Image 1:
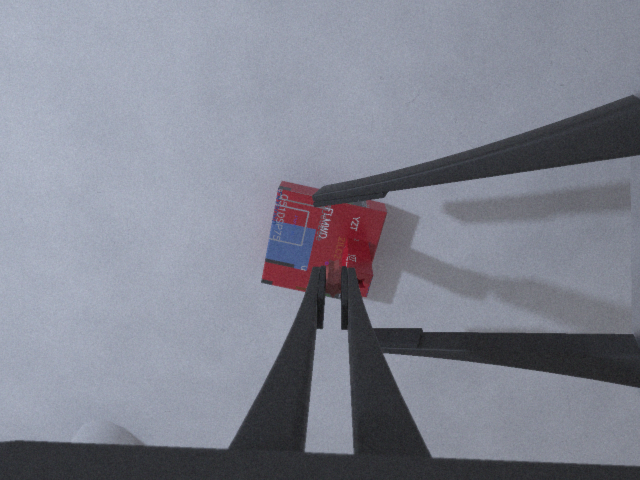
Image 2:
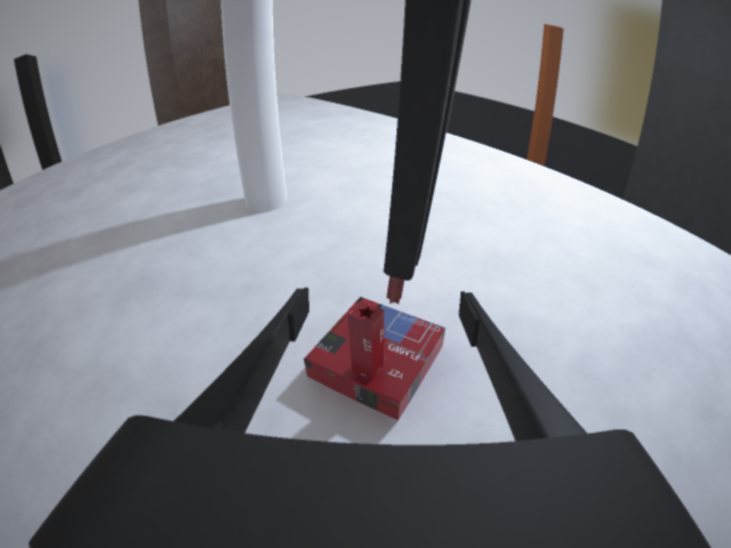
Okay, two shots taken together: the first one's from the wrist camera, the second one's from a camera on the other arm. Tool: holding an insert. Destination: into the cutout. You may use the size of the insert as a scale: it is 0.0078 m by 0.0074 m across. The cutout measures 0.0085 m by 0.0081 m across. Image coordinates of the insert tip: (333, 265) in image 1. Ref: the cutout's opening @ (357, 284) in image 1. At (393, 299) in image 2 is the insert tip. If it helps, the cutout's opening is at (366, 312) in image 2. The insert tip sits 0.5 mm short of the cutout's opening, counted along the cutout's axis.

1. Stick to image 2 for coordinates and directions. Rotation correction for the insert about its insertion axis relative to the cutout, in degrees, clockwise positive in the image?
+11.6

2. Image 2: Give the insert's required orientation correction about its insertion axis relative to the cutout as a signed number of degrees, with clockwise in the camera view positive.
11.6°

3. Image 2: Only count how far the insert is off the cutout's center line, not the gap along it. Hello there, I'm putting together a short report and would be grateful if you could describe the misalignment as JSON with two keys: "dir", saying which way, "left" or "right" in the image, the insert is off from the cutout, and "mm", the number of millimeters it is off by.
{"dir": "right", "mm": 13.6}

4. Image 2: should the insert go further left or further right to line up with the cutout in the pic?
further left
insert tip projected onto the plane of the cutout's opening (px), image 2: (393, 300)
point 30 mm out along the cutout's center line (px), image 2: (364, 261)
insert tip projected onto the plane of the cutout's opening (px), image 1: (333, 265)

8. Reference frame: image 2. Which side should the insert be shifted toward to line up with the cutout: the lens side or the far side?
the lens side

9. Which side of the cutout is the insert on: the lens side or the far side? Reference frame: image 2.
the far side
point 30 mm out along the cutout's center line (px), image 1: (360, 317)
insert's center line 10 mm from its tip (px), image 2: (396, 284)

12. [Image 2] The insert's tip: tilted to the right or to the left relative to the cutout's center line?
left

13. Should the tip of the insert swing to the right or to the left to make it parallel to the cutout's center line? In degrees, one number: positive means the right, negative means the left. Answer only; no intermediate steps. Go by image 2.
5.5
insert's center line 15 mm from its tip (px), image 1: (333, 276)
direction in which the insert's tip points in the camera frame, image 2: [-0.08, 0.78, 0.62]

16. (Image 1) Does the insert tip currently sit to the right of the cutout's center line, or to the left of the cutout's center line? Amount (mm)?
11.7 mm left

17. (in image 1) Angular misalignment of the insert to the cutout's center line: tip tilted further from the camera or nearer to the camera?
further

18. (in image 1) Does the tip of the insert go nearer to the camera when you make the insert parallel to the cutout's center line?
yes
